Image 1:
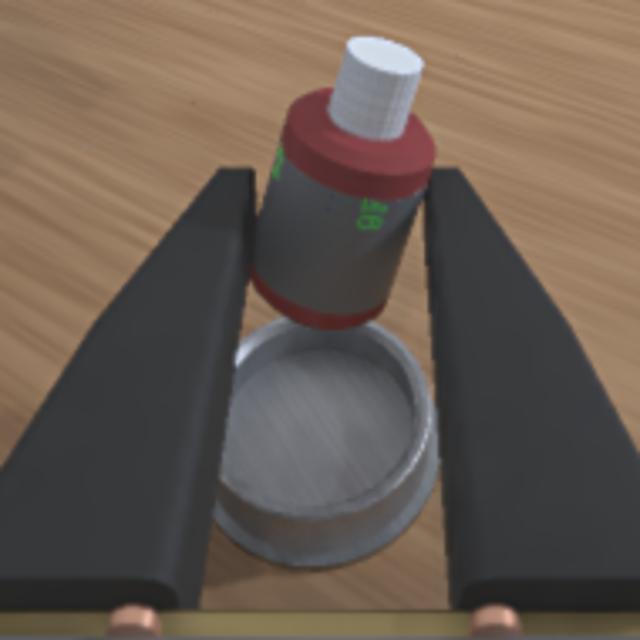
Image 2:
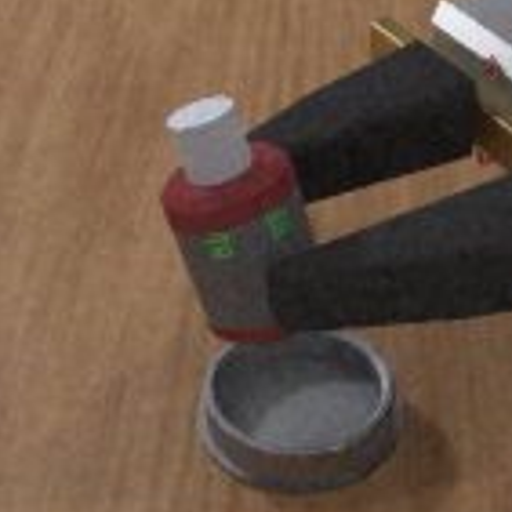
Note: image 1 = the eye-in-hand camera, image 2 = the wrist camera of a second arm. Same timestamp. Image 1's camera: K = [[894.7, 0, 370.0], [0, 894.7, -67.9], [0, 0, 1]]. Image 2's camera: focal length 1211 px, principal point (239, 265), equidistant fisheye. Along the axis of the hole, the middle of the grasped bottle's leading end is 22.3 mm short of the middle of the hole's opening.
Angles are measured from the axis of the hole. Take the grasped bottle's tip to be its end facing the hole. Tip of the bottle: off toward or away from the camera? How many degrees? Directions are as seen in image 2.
Toward, 9.7°
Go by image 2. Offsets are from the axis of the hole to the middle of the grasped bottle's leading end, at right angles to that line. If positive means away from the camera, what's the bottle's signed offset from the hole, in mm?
-2.8 mm
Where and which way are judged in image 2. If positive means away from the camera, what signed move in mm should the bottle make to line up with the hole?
+2.8 mm
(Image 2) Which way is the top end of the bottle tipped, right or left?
It's tipped left.
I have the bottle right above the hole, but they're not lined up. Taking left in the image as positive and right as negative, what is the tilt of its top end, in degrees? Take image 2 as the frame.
15.8°
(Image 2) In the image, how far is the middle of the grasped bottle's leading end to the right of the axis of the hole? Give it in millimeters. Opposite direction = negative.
-5.3
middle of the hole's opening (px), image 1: (316, 401)
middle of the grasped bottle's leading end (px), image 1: (315, 285)
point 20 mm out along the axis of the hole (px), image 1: (313, 322)
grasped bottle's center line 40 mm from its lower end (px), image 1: (376, 82)
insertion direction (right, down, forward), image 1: [0.00, 0.90, 0.43]
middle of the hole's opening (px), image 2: (299, 382)
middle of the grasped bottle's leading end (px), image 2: (272, 313)
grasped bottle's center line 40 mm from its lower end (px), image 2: (208, 137)
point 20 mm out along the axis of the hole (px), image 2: (298, 312)
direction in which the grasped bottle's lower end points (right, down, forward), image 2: [0.31, 0.83, 0.46]
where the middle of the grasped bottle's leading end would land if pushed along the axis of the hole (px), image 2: (275, 392)
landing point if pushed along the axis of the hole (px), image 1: (318, 372)
